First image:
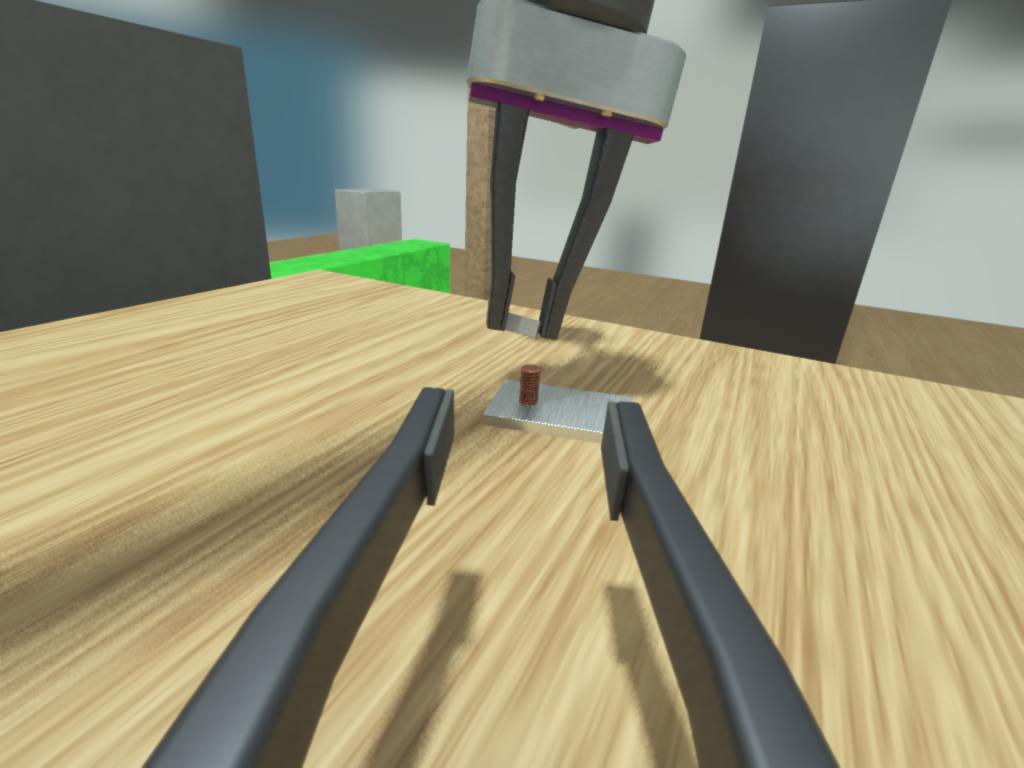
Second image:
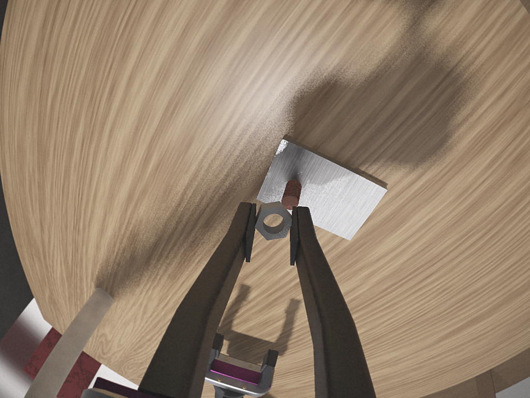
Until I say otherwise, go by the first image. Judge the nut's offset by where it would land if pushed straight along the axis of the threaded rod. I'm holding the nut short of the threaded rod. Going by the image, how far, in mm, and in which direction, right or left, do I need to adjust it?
8 mm, right
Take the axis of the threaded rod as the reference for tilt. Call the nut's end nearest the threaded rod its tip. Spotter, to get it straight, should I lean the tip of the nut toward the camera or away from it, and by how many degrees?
Away from the camera, 17.2°
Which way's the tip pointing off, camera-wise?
Toward the camera.
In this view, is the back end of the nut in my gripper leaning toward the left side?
No
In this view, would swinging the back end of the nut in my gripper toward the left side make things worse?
No
